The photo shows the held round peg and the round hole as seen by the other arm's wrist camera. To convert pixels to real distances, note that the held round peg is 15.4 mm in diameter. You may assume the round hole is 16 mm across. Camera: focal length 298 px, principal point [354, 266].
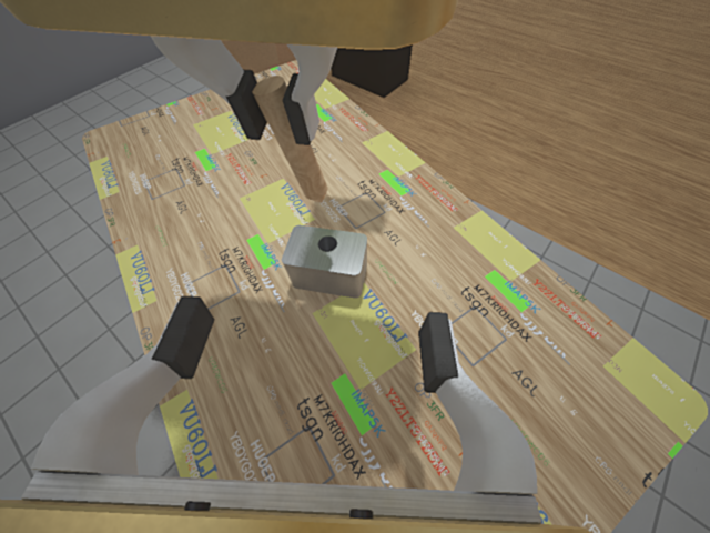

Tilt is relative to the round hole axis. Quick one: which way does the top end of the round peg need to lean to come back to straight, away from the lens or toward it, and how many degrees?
Toward the lens, 3.5°

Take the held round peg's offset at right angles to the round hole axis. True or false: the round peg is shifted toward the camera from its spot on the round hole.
True

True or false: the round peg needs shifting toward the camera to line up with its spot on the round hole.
False

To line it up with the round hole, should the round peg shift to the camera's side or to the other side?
the other side

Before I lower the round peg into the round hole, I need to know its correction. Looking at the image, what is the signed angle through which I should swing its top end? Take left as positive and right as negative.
-11.0°

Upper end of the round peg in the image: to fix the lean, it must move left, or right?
right
